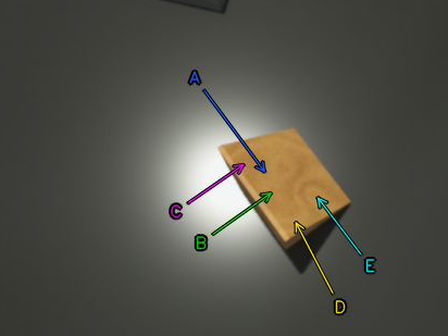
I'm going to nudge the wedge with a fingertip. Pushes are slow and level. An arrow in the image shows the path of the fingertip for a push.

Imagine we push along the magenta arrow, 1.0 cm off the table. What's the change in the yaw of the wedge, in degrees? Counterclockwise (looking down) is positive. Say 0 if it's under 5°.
-46
